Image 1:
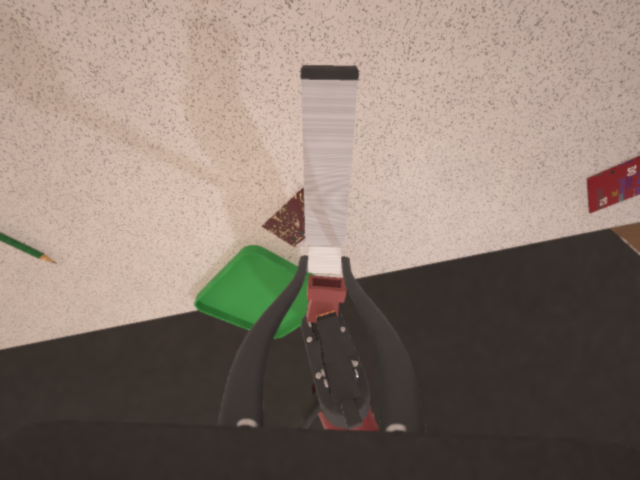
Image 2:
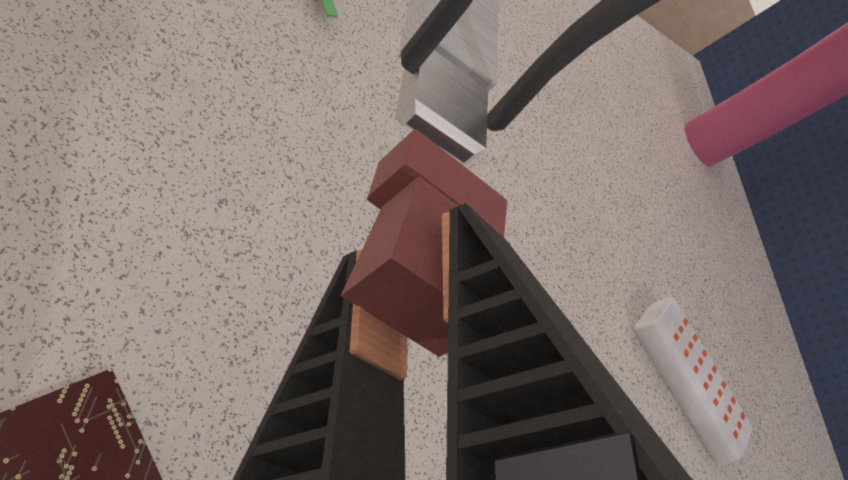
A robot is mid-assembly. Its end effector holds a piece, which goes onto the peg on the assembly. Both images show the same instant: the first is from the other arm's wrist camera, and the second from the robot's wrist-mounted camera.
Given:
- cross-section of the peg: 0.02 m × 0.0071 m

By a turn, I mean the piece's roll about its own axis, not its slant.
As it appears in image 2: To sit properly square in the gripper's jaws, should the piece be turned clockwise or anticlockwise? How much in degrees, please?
clockwise, 15°
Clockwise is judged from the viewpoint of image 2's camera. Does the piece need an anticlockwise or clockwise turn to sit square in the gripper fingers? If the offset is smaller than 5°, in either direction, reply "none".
clockwise
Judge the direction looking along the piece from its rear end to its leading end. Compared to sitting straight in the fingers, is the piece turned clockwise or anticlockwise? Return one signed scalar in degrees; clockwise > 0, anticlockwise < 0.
-15
